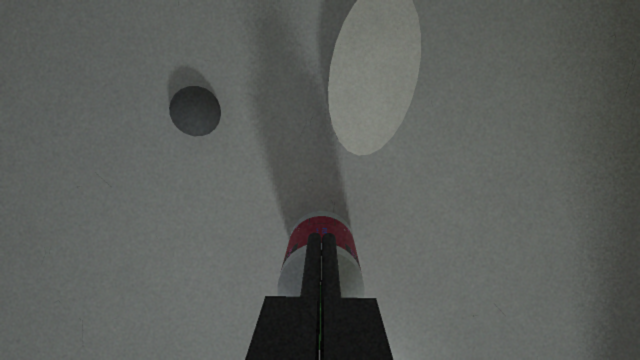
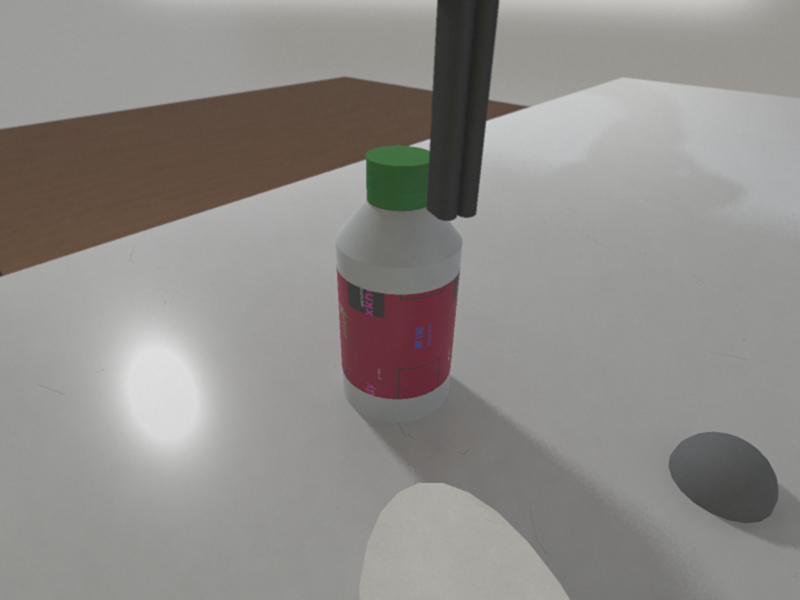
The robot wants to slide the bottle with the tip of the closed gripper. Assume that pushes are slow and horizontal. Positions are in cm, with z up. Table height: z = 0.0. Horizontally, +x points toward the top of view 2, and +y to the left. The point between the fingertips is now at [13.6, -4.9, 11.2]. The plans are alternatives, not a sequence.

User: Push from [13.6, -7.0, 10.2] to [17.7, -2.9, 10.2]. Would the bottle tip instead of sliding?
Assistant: Yes

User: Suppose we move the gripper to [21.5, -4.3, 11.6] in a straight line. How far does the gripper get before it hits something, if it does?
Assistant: About 2.4 cm

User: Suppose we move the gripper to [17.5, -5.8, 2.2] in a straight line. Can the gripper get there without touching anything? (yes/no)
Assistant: no
